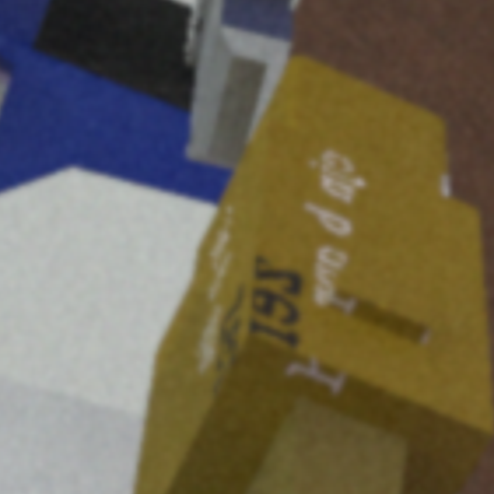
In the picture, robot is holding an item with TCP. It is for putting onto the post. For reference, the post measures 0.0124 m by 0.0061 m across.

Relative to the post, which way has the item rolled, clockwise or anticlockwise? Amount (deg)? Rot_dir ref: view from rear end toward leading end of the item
Clockwise, 10°
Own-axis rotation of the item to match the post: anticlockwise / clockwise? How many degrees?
Anticlockwise, 10°
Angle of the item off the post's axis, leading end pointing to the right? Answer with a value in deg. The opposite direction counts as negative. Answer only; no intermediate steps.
+1
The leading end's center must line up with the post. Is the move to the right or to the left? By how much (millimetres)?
Left, 6.9 mm
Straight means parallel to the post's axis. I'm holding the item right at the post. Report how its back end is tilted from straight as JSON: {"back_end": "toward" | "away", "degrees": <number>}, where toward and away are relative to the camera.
{"back_end": "toward", "degrees": 2}
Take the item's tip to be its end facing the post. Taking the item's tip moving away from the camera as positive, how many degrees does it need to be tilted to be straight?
-2°
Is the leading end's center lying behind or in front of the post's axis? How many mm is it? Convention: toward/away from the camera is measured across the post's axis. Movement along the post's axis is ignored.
Behind, 2.0 mm
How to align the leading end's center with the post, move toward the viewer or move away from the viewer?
Toward
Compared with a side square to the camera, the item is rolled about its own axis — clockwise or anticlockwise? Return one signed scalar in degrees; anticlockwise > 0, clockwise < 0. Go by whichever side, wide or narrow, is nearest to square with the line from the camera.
-22
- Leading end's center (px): [317, 189]
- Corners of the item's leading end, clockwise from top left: [293, 49], [448, 119], [340, 319], [192, 257]
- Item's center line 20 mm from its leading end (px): [311, 311]
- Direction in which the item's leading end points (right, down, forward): [0.04, -0.60, 0.80]
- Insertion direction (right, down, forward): [0.03, -0.62, 0.78]
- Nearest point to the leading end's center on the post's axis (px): [232, 163]
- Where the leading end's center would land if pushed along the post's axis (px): [318, 135]
